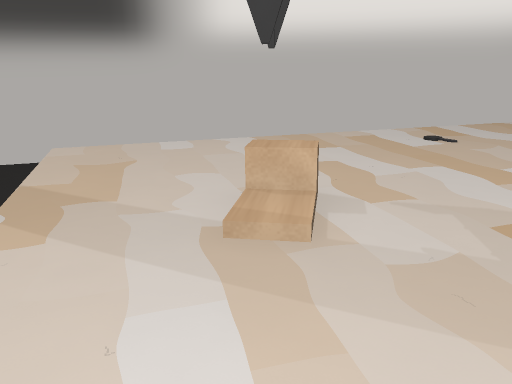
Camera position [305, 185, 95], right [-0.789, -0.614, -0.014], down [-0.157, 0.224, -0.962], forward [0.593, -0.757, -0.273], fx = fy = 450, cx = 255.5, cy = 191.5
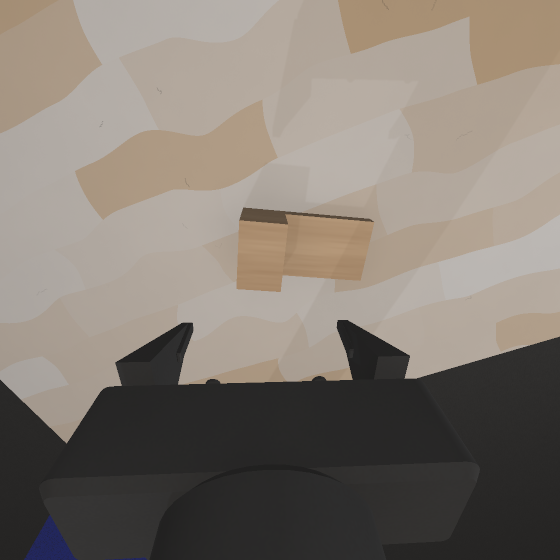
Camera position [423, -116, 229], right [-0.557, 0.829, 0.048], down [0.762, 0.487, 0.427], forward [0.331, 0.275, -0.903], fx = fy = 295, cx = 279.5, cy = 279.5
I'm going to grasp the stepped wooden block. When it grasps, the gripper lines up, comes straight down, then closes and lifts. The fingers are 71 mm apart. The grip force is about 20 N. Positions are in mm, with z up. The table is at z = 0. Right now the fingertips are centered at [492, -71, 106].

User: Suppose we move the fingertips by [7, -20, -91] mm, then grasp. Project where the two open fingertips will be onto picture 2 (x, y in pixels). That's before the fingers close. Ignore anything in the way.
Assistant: [191, 252] and [285, 251]

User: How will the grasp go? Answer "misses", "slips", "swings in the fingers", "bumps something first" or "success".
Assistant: success

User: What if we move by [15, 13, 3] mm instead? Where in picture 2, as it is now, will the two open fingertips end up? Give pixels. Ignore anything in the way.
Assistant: [202, 362] and [340, 359]

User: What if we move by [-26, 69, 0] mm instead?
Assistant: [336, 349] and [466, 346]

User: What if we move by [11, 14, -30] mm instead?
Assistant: [216, 321] and [332, 319]

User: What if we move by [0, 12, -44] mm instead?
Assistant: [225, 295] and [336, 294]
